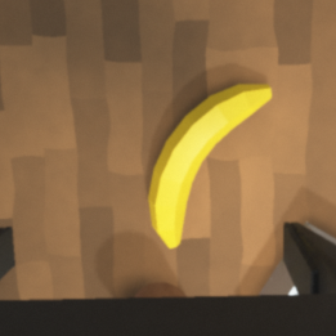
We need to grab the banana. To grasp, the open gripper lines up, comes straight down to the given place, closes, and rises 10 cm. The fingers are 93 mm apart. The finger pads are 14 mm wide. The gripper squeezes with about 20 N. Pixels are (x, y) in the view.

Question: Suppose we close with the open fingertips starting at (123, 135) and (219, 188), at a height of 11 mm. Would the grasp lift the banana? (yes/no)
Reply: yes
